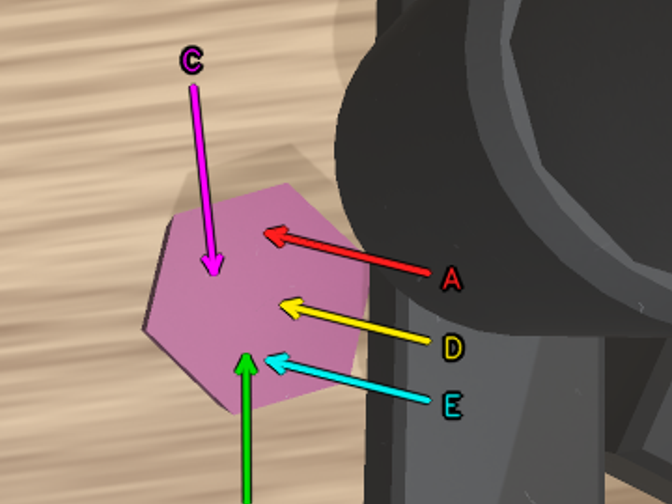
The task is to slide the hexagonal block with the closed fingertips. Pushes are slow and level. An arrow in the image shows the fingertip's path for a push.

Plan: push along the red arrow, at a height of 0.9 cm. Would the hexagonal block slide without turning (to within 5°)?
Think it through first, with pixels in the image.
The push goes from (428, 272) to (268, 233).
In the image, it goes mostly left.
The center of mass is at (251, 299).
The push's line passes above the center of mass.
Pushing left, above the center of mass, turns it counterclockwise.
Answer: No.
